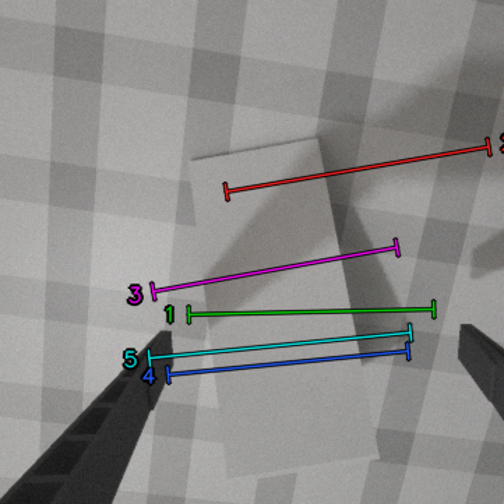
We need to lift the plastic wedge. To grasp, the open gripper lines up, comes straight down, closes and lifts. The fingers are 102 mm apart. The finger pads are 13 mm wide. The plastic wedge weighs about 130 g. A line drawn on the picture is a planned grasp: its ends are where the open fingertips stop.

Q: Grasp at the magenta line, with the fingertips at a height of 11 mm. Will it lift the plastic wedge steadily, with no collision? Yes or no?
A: Yes
